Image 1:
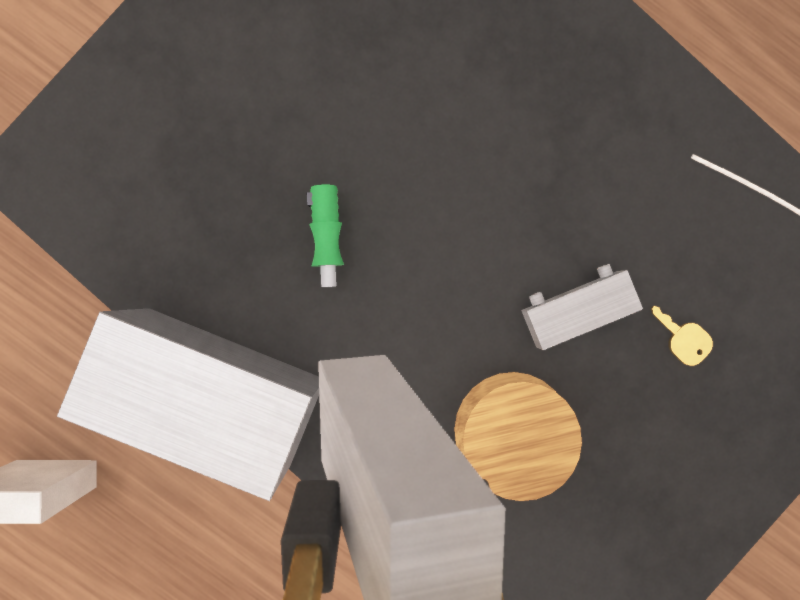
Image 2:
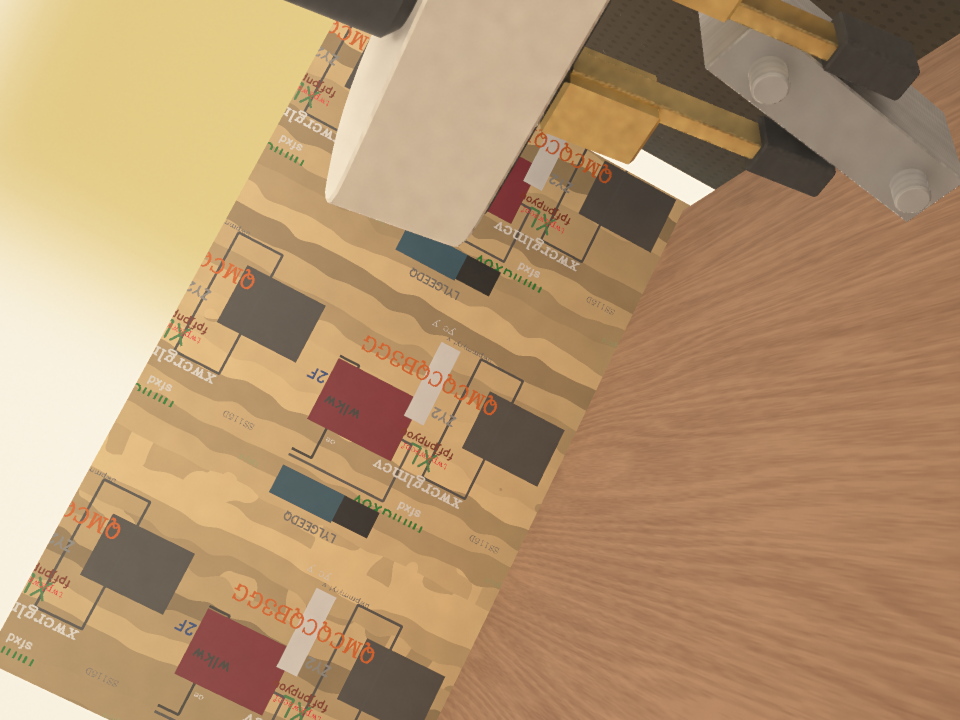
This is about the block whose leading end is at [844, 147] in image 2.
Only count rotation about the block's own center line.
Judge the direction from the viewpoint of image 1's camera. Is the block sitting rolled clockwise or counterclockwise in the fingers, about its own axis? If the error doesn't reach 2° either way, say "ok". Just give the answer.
Counterclockwise
